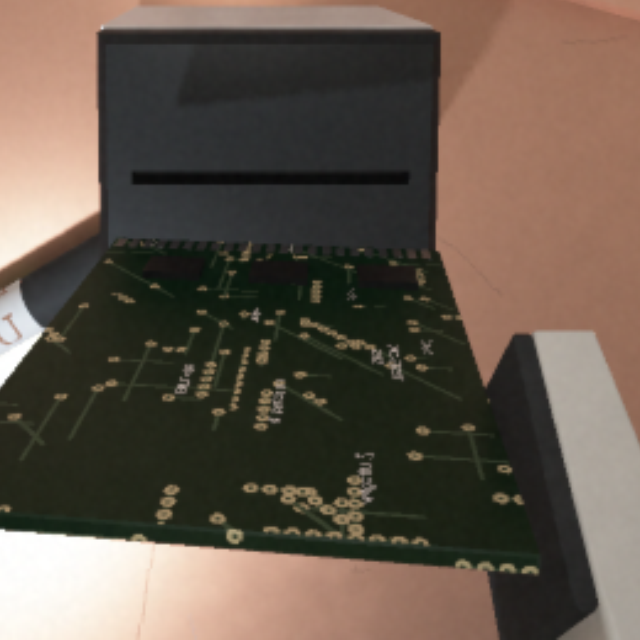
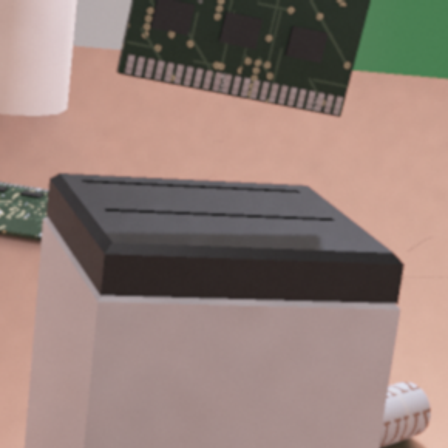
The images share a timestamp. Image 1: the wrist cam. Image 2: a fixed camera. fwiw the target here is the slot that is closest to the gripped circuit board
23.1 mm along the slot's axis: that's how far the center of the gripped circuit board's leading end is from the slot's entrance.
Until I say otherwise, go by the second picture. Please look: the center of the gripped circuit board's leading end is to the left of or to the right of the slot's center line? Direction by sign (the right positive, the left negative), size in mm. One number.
-1.1
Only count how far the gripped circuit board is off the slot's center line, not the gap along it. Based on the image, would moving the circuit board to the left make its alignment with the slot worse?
Yes
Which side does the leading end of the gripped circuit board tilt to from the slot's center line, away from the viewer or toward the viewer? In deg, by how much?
2 degrees toward
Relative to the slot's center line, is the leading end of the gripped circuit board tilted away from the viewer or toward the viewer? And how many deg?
2 degrees toward
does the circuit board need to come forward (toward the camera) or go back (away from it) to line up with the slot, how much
forward, 4.6 mm
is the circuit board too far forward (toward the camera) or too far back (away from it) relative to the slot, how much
too far back, 4.6 mm
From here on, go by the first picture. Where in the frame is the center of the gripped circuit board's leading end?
(274, 248)
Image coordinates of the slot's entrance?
(270, 177)
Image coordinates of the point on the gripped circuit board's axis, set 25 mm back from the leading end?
(259, 318)
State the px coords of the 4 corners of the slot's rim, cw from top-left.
(131, 170), (409, 170), (409, 184), (131, 184)
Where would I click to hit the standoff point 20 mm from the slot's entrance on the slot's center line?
(276, 211)
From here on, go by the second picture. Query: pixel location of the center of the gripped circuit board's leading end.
(230, 95)
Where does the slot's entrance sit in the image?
(221, 214)
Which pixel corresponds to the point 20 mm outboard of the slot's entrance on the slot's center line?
(233, 116)
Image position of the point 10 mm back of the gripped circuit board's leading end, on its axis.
(242, 45)
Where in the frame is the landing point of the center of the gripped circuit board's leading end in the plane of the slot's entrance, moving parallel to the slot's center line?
(217, 208)
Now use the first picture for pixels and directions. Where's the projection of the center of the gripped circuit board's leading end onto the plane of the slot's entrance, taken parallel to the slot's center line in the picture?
(267, 204)
